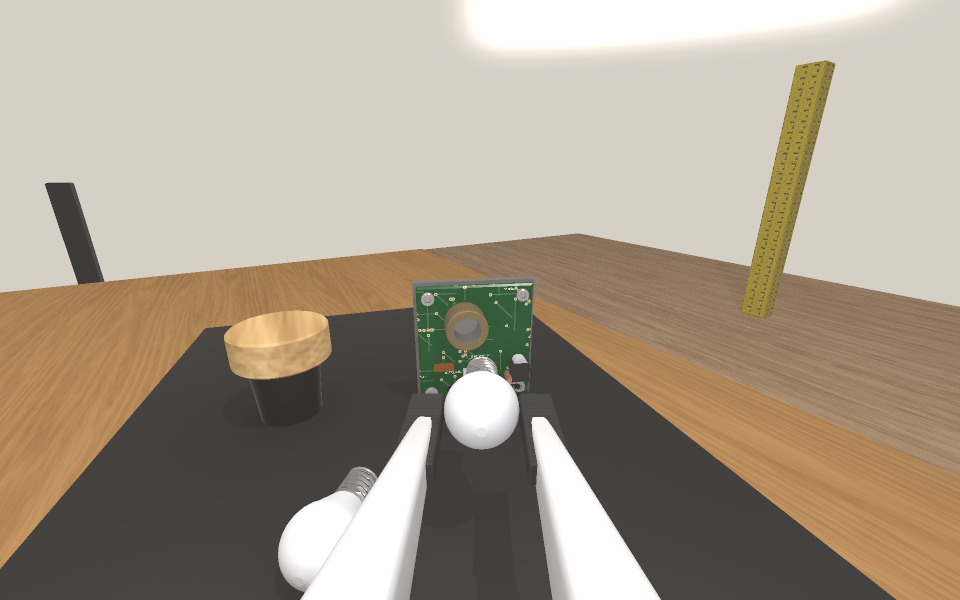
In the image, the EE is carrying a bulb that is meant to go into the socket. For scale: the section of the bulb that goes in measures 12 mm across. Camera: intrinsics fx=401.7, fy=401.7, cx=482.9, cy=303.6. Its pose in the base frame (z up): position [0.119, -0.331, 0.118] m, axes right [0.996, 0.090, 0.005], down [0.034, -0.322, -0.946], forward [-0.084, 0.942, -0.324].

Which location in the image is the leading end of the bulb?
x=481, y=369
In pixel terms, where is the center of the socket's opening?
x=467, y=331
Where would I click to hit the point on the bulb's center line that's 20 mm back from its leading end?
x=481, y=398
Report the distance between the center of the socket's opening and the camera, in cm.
18.7 cm
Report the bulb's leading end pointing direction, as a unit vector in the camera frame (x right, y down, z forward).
[0.00, -0.32, 0.95]
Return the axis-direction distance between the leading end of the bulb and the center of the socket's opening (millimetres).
37 mm
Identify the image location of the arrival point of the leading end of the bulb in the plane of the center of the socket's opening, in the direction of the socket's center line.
x=469, y=332
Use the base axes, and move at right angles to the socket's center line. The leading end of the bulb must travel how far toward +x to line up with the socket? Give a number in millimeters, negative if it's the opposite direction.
-1
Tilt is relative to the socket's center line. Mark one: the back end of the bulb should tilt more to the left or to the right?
right
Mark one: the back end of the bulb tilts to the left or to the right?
left
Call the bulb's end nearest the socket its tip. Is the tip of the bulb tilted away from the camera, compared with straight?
Yes
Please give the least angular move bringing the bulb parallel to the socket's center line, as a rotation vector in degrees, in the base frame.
[0, 0, 9]
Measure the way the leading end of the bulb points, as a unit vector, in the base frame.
[-0.09, 1.00, -0.01]
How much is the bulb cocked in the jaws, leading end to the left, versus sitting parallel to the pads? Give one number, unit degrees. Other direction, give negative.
0
